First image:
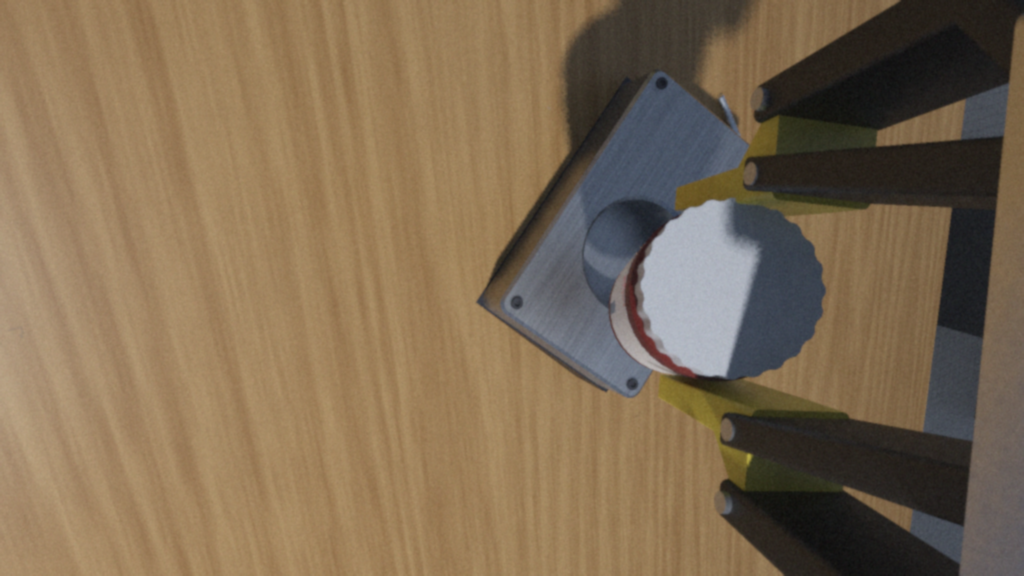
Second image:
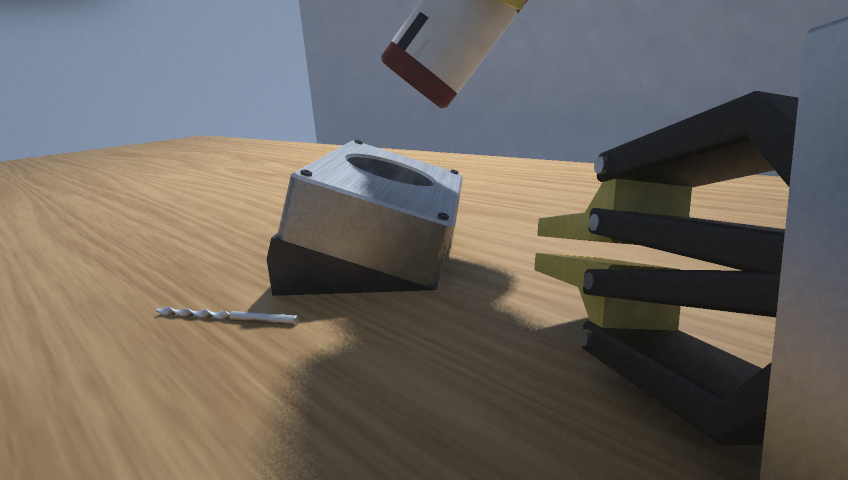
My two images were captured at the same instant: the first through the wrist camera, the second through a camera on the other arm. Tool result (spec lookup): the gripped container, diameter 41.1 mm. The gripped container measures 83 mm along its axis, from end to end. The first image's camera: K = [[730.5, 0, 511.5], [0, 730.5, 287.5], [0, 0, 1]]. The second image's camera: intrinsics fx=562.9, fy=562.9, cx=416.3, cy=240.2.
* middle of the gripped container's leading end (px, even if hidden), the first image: [671, 309]
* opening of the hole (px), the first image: [638, 256]
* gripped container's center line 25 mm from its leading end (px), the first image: [684, 305]
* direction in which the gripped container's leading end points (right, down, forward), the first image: [0.06, 0.09, 0.99]
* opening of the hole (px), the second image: [391, 169]
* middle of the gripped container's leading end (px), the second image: [411, 85]
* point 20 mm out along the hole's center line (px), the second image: [402, 129]
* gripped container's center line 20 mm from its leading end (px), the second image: [436, 51]
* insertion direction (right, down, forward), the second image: [-0.28, 0.91, 0.31]
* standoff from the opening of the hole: 3.99 cm
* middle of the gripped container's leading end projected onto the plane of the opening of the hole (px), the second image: [390, 161]
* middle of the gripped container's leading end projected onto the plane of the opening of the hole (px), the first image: [619, 301]
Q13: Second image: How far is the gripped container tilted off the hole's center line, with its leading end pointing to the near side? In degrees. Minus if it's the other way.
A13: 2
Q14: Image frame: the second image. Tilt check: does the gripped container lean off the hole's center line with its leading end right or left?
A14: left
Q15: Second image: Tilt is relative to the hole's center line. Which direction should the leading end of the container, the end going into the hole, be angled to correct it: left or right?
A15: right
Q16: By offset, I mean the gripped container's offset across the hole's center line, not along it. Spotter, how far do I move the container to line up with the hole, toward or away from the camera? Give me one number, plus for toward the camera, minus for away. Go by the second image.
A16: +18.6 mm
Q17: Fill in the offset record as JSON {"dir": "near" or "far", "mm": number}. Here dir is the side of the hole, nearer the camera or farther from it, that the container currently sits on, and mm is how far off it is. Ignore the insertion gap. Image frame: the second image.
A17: {"dir": "far", "mm": 18.6}
